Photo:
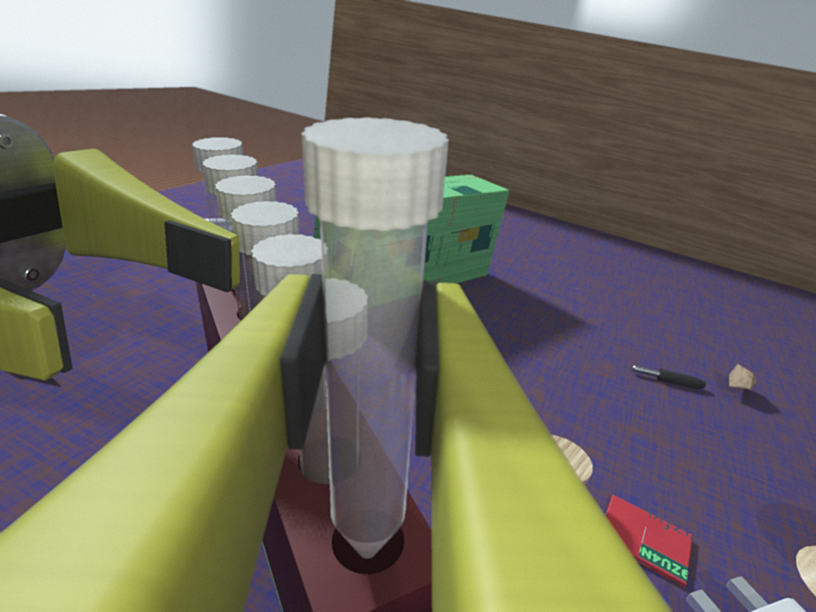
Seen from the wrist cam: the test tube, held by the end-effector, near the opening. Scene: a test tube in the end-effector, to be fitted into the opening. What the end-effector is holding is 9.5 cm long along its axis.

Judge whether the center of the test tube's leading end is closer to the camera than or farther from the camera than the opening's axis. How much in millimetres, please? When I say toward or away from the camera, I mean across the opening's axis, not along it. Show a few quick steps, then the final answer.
Tip at [367, 550], opening at [368, 539]
Gap along the axis ≈ 2.9 mm
Pushed straight in, it lands at [367, 558]
Its miss has a component of 18.1 px closer to the camera
Scale that way ≈ 3.81 px/mm
Offset = 18.1 / 3.81 = 4.8 mm
So: Closer, 4.8 mm

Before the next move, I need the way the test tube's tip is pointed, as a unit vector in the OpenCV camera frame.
[-0.05, 0.85, 0.52]

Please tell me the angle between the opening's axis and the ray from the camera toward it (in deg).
35°

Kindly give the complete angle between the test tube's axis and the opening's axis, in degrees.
0°
